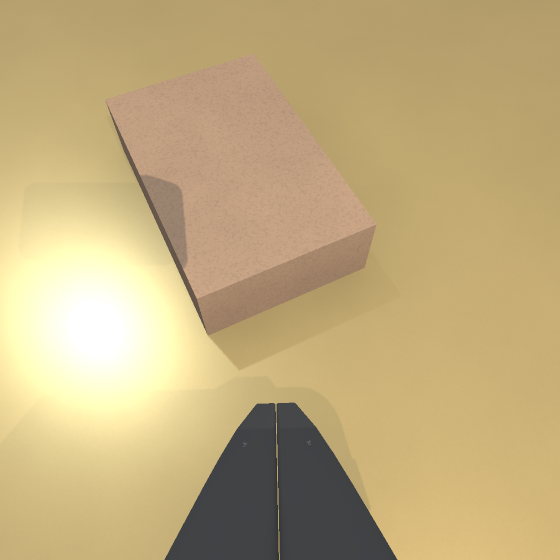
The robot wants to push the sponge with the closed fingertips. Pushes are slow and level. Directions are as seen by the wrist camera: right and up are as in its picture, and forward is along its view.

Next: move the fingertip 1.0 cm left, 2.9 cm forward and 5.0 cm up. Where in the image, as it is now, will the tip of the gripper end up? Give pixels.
(245, 235)

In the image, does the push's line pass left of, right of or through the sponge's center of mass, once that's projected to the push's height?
Through it

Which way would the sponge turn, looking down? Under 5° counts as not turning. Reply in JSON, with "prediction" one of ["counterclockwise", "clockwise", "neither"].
{"prediction": "neither"}

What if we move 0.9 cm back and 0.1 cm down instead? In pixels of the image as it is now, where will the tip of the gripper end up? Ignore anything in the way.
(275, 430)

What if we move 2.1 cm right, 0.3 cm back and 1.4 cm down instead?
(358, 469)
